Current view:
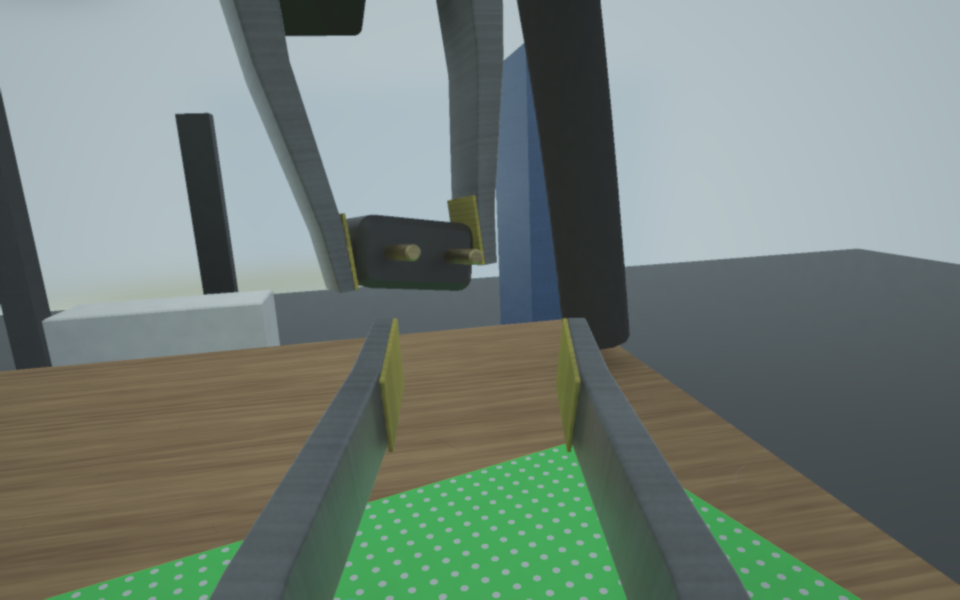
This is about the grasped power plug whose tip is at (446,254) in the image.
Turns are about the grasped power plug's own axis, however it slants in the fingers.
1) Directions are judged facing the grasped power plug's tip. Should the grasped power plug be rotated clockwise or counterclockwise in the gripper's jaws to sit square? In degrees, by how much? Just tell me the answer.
Counterclockwise, 13 deg
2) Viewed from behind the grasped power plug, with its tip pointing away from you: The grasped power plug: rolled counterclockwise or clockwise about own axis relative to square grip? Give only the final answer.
Counterclockwise
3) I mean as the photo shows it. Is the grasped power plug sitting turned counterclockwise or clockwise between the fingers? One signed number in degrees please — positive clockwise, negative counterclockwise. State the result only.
+13
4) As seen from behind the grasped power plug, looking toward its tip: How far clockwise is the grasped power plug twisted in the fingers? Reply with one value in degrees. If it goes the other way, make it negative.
-13
